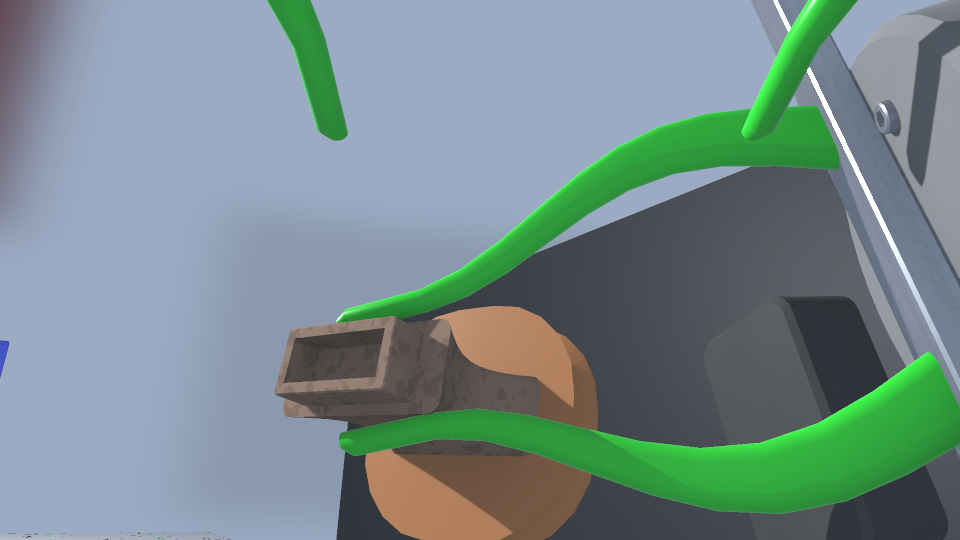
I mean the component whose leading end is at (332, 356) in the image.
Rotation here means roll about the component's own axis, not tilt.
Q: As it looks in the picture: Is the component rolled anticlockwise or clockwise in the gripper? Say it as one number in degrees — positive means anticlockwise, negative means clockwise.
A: -13
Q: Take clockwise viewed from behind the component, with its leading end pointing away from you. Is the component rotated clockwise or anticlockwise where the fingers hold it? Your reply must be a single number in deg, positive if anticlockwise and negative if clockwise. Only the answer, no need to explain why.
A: 13
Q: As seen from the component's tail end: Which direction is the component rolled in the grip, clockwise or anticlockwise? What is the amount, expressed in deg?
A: anticlockwise, 13°
